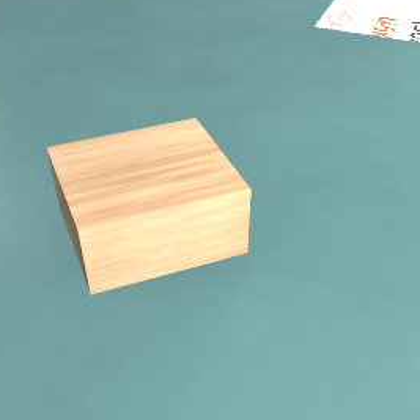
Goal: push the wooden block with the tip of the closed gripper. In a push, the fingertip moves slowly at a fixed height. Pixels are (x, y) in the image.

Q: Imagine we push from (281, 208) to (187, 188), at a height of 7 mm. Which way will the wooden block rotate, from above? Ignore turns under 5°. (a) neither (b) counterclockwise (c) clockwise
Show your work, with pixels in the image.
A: In the image, it goes mostly left.
The center of mass is at (146, 200). Projected to the push's height, it's at (148, 214).
The push's line passes above the center of mass.
Pushing left, above the center of mass, turns it counterclockwise.
Answer: b
